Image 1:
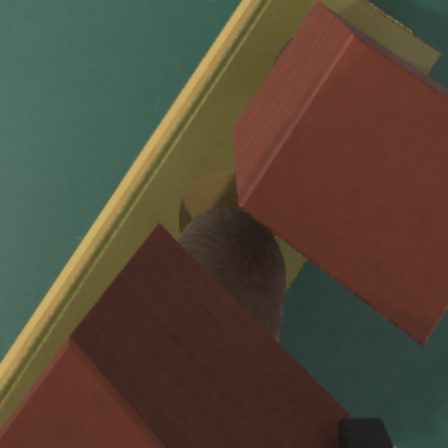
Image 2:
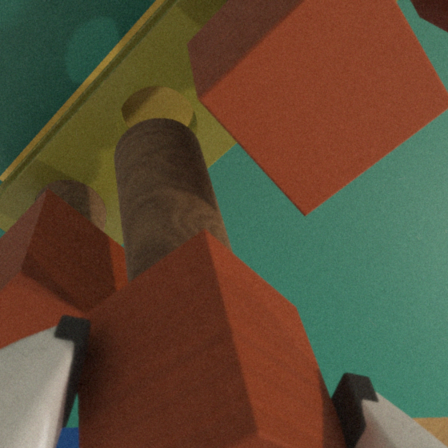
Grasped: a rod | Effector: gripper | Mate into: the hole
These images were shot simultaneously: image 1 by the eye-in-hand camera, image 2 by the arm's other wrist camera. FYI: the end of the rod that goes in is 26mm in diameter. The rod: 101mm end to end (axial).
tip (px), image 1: [229, 269]
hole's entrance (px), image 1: [228, 222]
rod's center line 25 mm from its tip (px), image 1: [213, 314]
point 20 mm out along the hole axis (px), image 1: [229, 261]
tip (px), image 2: [158, 158]
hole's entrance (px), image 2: [157, 127]
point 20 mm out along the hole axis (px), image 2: [158, 152]
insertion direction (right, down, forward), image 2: [-0.06, -0.65, 0.76]
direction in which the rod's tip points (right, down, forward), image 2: [-0.16, -0.76, 0.62]
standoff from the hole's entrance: 24.0 mm
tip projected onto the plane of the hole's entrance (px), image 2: [157, 127]
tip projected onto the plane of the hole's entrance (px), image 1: [227, 222]

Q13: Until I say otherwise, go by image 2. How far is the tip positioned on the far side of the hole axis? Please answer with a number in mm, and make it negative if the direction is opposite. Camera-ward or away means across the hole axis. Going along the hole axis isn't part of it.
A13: 0.1

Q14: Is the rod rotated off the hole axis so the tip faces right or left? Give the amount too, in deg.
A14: left, 6°

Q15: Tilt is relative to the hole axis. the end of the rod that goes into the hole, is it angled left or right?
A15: left

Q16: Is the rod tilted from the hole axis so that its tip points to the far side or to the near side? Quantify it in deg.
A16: near side, 10°

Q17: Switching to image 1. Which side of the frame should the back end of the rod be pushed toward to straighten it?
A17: Right
